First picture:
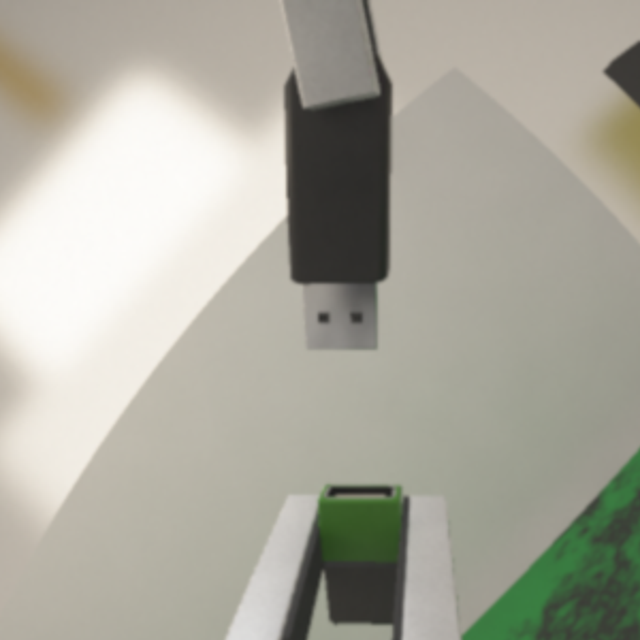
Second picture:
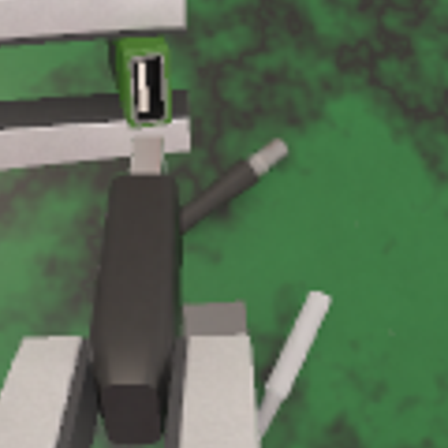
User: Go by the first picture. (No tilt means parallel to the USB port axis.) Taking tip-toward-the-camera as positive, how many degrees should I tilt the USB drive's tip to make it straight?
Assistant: 13 degrees

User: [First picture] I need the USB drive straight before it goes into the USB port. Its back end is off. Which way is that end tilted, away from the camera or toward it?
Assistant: Toward the camera.

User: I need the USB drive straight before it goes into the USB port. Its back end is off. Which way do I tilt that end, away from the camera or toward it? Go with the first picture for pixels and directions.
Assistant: Away from the camera.

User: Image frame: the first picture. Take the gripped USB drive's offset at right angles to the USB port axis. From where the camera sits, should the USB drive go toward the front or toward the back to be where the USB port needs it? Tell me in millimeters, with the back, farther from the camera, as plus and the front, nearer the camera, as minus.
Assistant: +4.0 mm

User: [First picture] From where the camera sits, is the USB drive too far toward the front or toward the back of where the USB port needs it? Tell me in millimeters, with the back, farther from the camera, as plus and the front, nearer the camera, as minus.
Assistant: -4.0 mm

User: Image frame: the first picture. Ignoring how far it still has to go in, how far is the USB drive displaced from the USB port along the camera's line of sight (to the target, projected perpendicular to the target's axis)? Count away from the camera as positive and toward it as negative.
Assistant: -4.0 mm

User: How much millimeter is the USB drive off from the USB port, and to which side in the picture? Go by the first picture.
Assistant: 1.9 mm to the left

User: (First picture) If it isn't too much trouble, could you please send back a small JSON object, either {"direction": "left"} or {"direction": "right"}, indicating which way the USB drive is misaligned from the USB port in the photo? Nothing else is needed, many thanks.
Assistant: {"direction": "left"}

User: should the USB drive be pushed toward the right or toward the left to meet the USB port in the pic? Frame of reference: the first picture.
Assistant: toward the right
